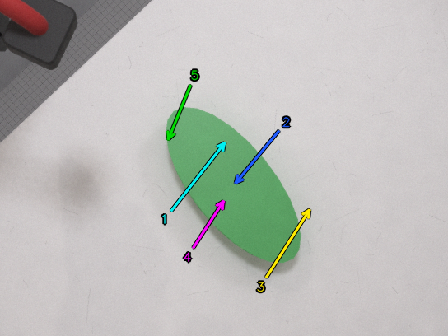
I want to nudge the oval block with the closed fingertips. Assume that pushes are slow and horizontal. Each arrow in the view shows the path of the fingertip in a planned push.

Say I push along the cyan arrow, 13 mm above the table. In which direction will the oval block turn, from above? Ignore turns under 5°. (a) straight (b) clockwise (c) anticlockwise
b
